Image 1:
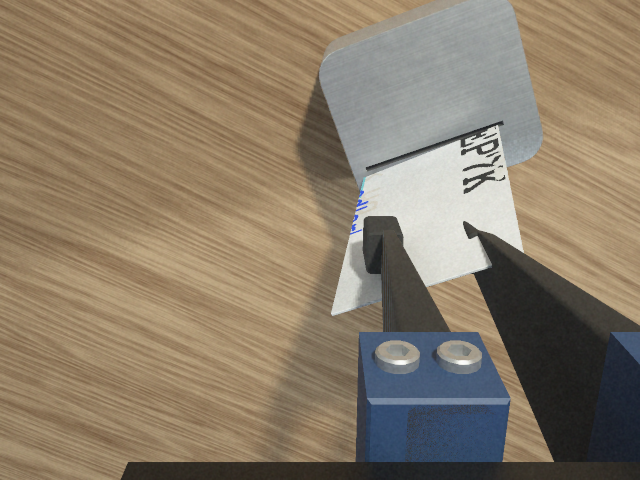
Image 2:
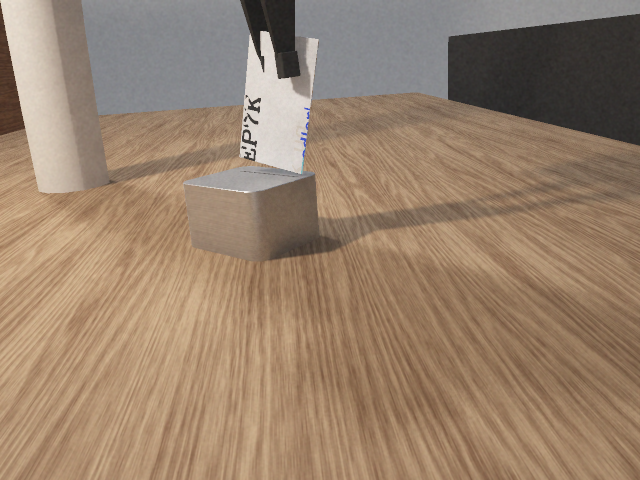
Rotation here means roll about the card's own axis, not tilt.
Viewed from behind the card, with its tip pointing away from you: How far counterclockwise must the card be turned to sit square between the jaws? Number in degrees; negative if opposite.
-27.8
